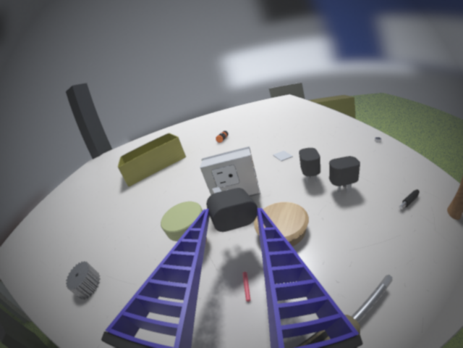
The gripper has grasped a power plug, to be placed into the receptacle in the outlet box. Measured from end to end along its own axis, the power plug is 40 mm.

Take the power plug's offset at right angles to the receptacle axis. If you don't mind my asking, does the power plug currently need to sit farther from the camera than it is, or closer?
farther
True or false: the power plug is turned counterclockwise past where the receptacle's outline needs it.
False
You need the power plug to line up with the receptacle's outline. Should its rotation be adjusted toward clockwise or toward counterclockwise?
It should be adjusted toward counterclockwise.
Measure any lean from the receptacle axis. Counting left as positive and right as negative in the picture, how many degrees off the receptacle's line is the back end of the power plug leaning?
-20°
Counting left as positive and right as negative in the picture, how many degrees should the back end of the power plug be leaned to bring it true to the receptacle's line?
20°
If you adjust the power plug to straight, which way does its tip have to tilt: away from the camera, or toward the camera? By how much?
Toward the camera, 5 degrees
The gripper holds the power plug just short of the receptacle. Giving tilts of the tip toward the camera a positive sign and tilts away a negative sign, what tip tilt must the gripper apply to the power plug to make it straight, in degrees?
+5°
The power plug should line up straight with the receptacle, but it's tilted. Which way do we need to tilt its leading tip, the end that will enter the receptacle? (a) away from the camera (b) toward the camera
b
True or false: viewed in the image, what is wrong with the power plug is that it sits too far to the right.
False
